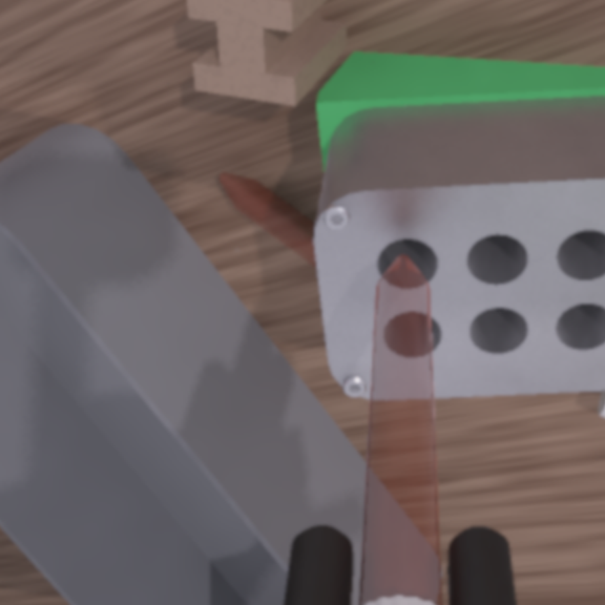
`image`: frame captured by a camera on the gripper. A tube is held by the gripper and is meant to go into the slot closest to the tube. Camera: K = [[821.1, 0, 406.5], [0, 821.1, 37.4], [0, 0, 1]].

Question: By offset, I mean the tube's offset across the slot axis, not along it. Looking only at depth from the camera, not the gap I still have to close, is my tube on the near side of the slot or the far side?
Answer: It's on the near side.

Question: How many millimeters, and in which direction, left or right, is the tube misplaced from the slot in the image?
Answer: 1 mm, left
